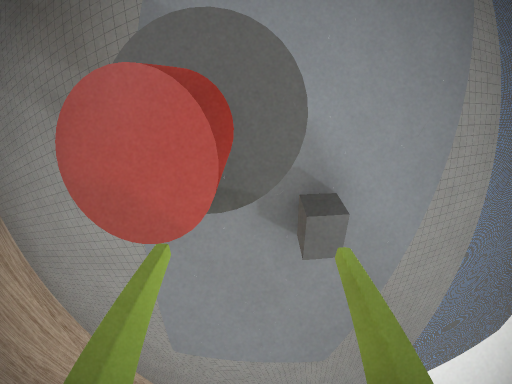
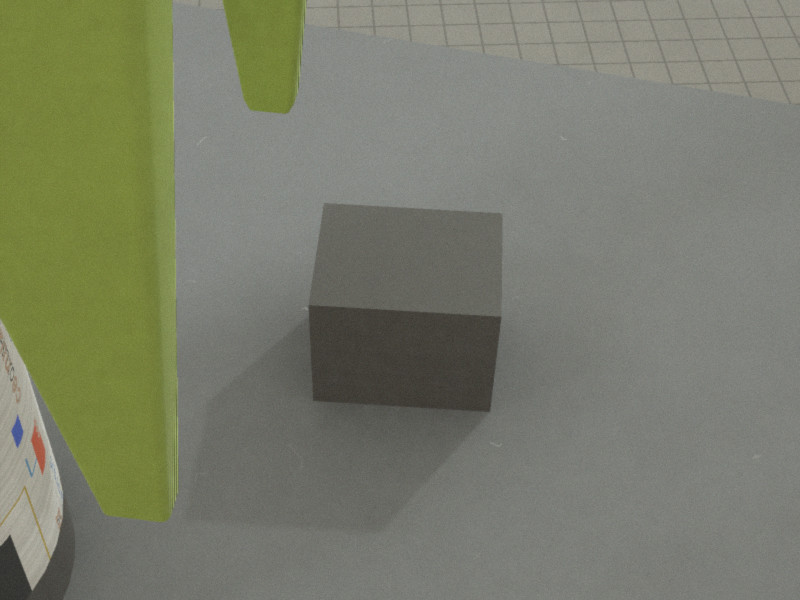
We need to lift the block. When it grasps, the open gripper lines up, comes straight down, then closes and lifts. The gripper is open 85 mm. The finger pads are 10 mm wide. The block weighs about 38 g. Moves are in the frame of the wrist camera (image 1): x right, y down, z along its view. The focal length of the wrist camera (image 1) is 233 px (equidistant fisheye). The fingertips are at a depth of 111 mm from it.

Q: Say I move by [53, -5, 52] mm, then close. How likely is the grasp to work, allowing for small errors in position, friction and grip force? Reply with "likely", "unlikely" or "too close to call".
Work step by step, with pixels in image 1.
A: Open fingertips: [268, 226] and [376, 226]
Their height above the table: 30 mm
Way in: clear.
The fingers overlap it by 3 mm from their tips.
Width at the pads: 31 mm
Once gripped, the pads press on it head-on.
Weight: about 38 g
Center of mass: [320, 226], 8 mm horizontally from the middle of where it's gripped
The pads can hold that.
Answer: likely

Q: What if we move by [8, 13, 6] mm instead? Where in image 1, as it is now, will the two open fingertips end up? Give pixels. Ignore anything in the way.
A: [188, 271] and [344, 272]

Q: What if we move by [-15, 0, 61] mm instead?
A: [180, 230] and [290, 233]
